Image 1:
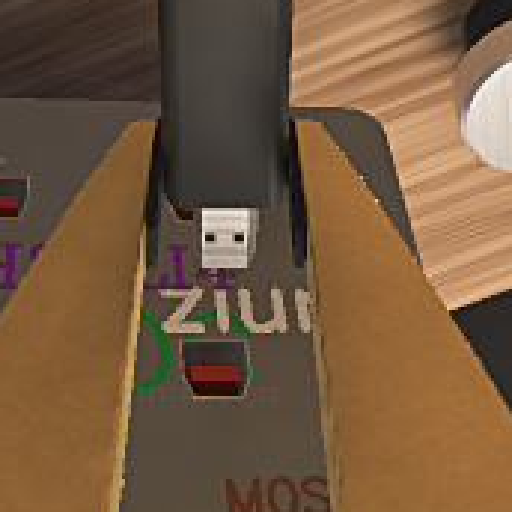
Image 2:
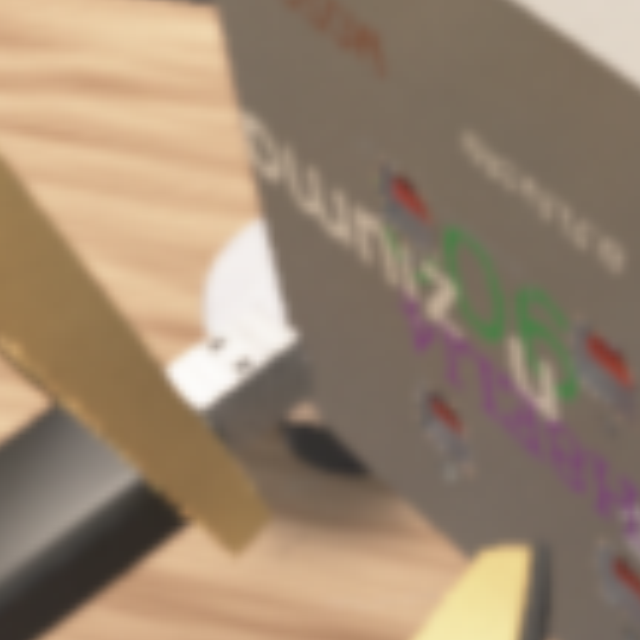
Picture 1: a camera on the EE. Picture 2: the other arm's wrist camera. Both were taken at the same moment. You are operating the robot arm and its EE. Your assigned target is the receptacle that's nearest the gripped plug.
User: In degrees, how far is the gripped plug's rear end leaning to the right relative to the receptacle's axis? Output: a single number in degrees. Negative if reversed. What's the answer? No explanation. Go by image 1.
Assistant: -7.6
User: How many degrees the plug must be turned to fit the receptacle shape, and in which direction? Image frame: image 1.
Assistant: 5.6° counterclockwise
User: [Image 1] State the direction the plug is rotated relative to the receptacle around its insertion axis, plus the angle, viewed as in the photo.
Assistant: clockwise, 5.6°
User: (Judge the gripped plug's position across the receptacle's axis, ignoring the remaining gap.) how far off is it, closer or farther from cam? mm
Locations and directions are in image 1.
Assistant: farther, 7.4 mm
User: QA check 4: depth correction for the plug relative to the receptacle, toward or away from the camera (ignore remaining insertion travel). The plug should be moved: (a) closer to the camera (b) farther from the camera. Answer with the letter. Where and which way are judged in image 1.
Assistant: a
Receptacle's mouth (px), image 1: (215, 369)
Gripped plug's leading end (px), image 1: (225, 245)
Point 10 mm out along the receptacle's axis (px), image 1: (226, 321)
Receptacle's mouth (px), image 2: (405, 207)
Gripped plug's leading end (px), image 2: (283, 345)
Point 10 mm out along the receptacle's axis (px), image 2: (316, 257)
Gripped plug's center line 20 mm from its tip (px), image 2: (110, 473)
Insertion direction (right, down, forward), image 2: [0.76, -0.44, 0.47]
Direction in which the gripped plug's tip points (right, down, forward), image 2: [0.67, -0.51, 0.54]
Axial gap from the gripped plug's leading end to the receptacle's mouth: 15.1 mm
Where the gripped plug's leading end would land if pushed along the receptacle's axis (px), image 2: (416, 269)
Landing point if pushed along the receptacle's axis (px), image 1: (210, 319)
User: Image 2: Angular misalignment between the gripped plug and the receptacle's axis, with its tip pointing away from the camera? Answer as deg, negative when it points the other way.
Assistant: 4.5
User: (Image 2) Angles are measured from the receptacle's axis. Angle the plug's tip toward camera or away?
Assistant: toward
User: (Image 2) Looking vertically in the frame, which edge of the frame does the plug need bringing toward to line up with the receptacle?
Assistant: The top edge
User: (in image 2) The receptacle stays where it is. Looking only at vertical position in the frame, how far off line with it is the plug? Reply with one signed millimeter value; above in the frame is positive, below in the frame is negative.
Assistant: -5.6 mm
